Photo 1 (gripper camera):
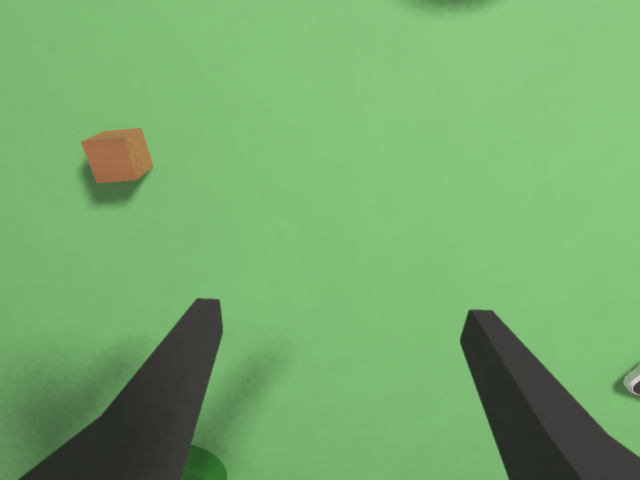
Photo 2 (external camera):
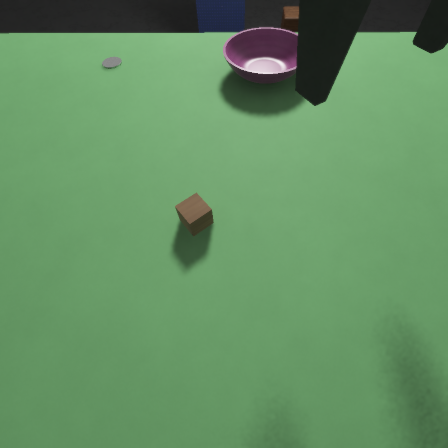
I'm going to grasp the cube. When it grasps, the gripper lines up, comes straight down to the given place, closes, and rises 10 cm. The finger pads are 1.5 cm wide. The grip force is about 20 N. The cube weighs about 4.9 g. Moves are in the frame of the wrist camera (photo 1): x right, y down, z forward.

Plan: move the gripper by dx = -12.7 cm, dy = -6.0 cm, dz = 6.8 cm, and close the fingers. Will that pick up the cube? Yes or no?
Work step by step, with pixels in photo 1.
Open fingertips: (4, 168) and (162, 175)
Their height above the table: 1.0 cm
Way in: clear.
The fingers overlap it by 1.0 cm from their tips.
Width at the pads: 2.0 cm
Once gripped, the pads press on it about 5° from head-on.
Weight: about 4.9 g
Center of mass: (119, 155), 0.8 cm horizontally from the middle of where it's gripped
The pads can hold that.
Answer: Yes

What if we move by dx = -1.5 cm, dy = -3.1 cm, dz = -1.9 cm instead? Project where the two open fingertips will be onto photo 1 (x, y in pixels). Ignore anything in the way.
(149, 214) and (437, 227)

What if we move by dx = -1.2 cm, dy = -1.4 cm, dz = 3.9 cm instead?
(218, 264) and (402, 272)

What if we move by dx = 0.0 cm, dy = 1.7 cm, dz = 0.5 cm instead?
(225, 362) and (458, 372)

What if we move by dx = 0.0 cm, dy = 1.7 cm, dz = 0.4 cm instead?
(224, 363) and (459, 372)

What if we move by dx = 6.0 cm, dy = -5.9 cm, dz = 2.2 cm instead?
(393, 150) and (597, 159)

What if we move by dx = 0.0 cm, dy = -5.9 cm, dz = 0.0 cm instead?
(221, 131) and (464, 143)

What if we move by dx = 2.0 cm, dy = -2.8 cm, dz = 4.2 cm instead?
(293, 231) and (473, 239)
